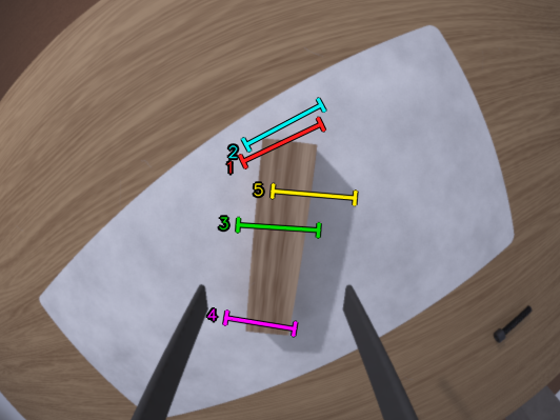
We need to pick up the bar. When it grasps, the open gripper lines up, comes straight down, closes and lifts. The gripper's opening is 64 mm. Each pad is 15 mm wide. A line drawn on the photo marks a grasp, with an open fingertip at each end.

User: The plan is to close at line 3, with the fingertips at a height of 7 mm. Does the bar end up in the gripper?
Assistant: Yes
